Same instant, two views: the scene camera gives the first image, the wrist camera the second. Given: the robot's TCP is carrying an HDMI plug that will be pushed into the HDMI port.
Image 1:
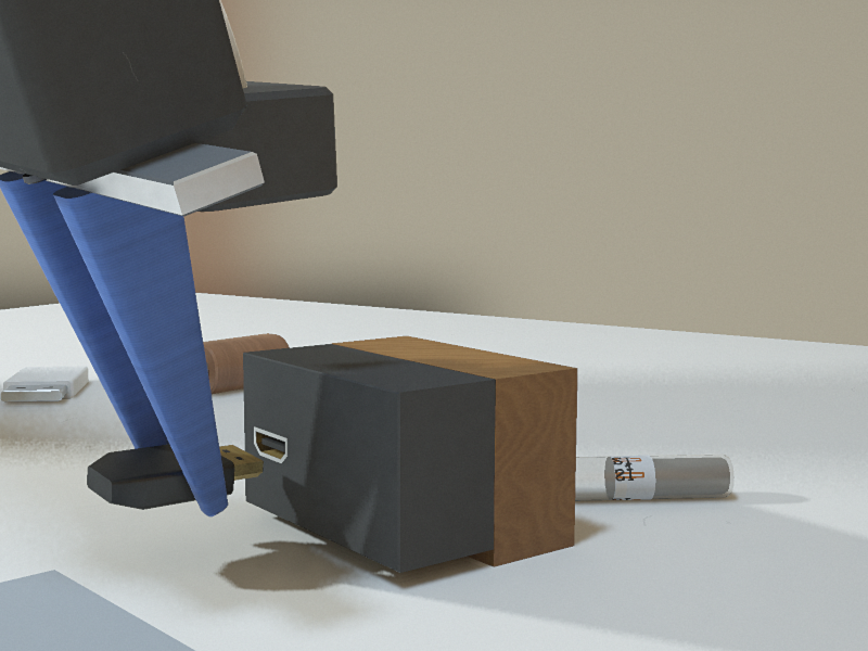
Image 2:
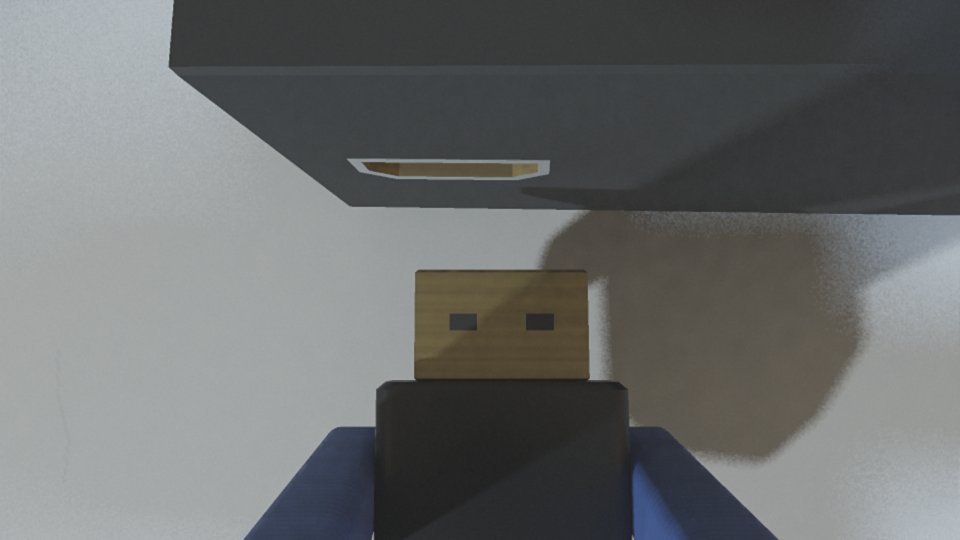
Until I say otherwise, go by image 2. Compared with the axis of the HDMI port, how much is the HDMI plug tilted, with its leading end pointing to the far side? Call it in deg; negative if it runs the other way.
1
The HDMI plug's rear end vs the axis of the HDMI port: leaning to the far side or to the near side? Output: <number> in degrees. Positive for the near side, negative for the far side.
1
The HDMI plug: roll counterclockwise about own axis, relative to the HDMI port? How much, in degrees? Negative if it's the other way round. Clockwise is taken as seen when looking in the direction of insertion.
-5
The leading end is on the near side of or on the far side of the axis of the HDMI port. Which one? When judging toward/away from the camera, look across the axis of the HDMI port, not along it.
far side
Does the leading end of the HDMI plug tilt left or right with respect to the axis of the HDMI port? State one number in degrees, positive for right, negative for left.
-2
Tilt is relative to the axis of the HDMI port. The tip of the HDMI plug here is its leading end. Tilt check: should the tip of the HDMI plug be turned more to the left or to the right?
right
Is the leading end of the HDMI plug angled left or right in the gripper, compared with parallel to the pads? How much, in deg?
0°
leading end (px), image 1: [248, 461]
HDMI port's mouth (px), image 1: [270, 445]
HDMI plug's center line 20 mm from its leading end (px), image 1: [170, 473]
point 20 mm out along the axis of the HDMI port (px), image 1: [194, 457]
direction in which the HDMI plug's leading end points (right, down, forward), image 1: [0.77, -0.06, 0.63]
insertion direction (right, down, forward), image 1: [0.79, -0.08, 0.60]
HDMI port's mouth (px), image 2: [451, 169]
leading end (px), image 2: [500, 272]
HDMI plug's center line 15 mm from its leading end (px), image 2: [501, 455]
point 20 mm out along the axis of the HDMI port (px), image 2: [443, 412]
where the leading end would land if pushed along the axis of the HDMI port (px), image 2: [503, 175]
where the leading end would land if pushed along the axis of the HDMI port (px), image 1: [279, 456]
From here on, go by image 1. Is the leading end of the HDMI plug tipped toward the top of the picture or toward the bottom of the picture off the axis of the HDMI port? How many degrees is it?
0°
